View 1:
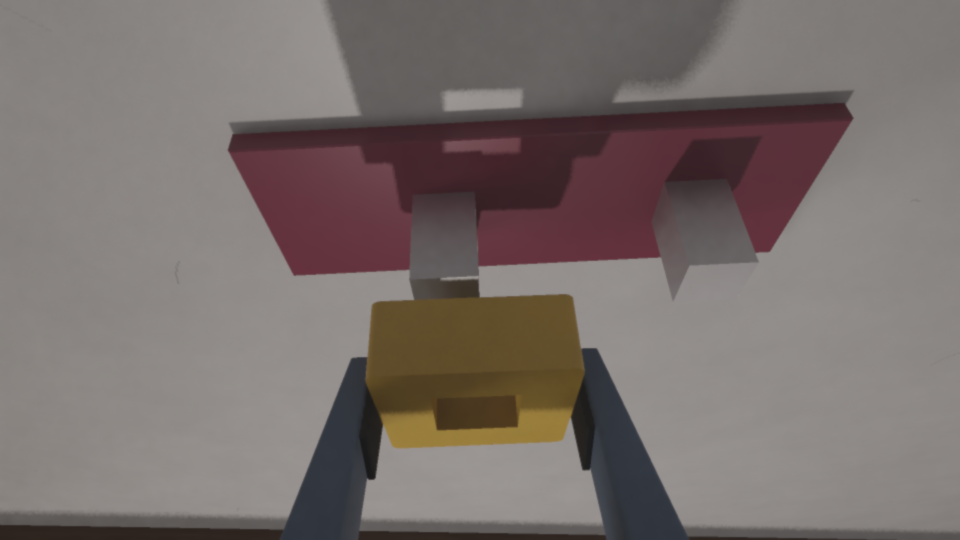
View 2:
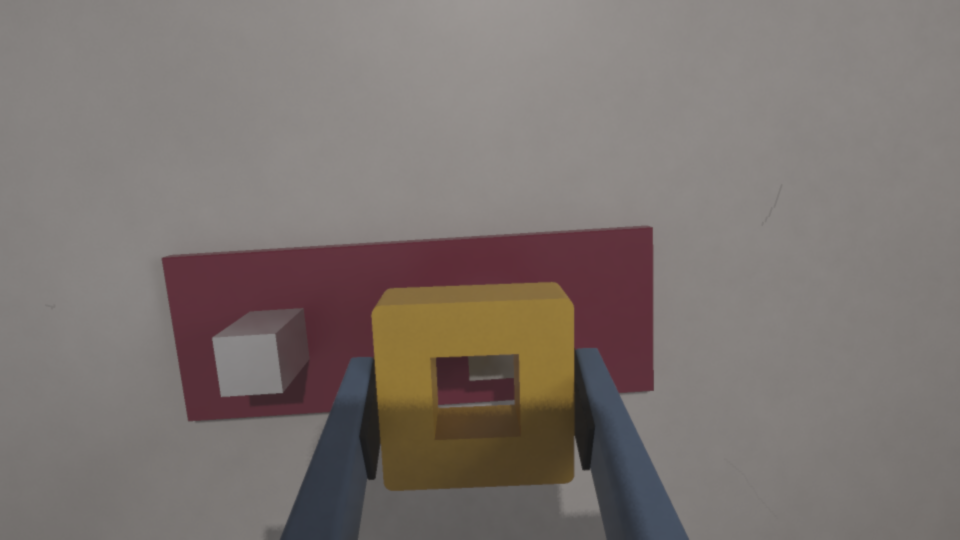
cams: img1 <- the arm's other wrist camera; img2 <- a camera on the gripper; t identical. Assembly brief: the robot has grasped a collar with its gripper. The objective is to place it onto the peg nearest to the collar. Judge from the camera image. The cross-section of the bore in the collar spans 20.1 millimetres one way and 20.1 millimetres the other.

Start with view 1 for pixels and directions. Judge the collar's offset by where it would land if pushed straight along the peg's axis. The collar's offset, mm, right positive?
6.9 mm
